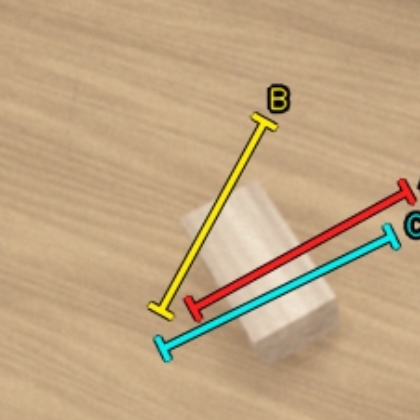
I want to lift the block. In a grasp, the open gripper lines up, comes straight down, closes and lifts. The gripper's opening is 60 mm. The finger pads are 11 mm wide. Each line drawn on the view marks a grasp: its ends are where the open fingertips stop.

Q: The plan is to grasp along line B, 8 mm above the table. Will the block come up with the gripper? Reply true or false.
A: false
